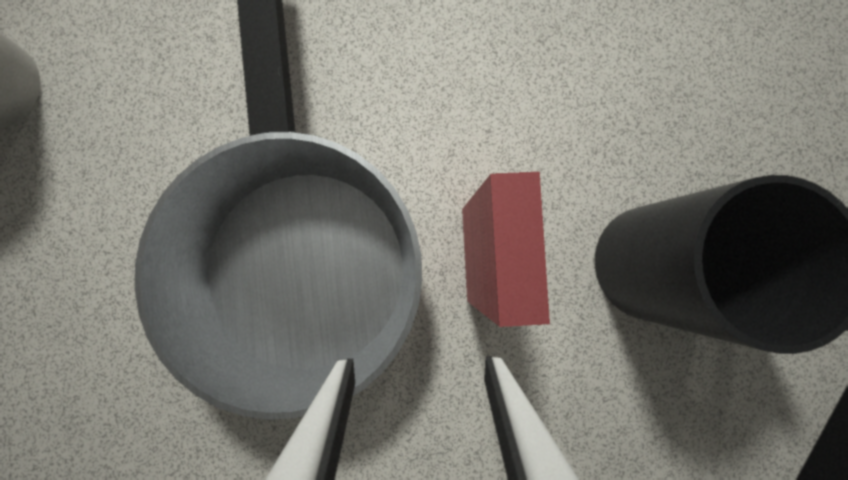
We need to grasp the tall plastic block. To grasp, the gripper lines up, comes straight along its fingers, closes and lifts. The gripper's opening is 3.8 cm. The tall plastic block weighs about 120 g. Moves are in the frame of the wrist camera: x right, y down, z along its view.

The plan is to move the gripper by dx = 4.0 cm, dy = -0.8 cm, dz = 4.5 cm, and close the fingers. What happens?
It's held firmly, and lifts cleanly.
